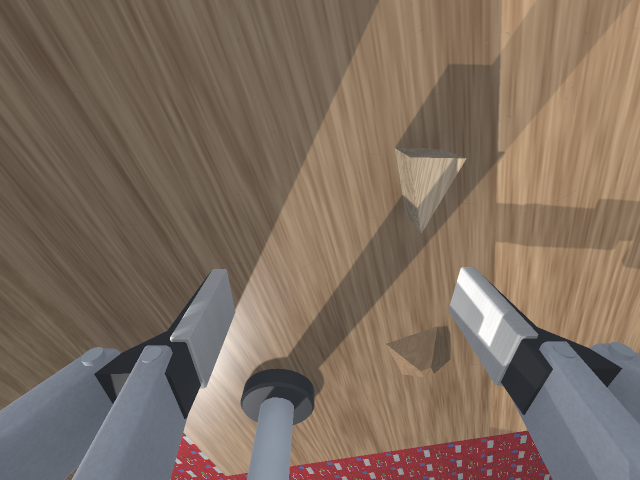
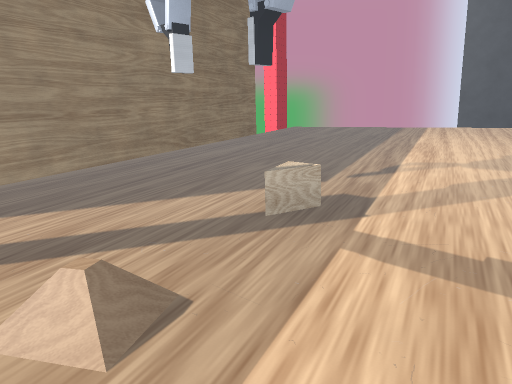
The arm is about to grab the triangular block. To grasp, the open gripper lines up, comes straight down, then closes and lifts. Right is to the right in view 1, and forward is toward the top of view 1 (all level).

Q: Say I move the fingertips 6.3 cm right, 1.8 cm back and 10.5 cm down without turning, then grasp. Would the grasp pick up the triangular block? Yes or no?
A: Yes

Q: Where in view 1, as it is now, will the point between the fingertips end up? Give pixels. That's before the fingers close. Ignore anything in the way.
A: (409, 225)

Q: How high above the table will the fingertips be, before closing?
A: 1.5 cm
